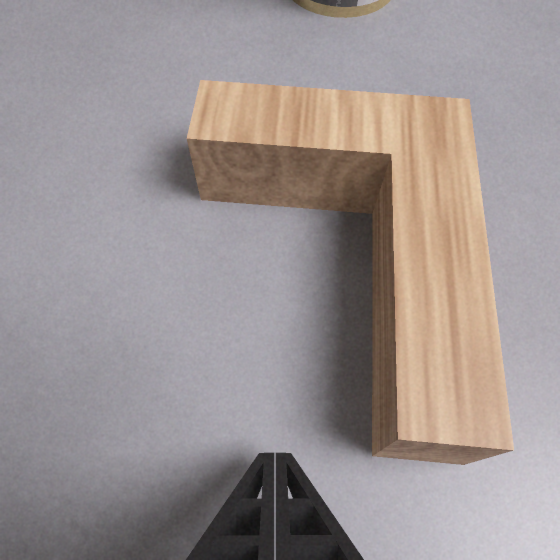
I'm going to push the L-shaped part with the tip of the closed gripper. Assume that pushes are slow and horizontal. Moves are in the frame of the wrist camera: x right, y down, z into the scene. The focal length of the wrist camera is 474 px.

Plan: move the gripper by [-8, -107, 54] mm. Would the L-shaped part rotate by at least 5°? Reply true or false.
true
